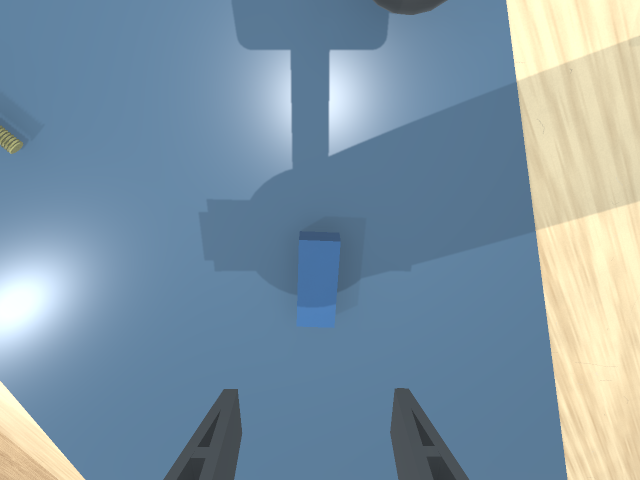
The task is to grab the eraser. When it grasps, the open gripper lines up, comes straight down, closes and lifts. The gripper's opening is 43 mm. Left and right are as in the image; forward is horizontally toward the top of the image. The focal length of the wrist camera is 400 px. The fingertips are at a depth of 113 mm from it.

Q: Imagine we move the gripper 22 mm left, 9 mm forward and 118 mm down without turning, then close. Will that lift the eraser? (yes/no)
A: no

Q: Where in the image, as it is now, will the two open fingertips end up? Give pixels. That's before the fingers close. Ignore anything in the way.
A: (236, 227) and (315, 227)

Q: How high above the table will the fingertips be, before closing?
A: 4 mm

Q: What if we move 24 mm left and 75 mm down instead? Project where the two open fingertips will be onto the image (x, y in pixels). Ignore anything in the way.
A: (215, 279) and (310, 279)

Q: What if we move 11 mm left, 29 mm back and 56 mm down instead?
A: (242, 358) and (339, 358)
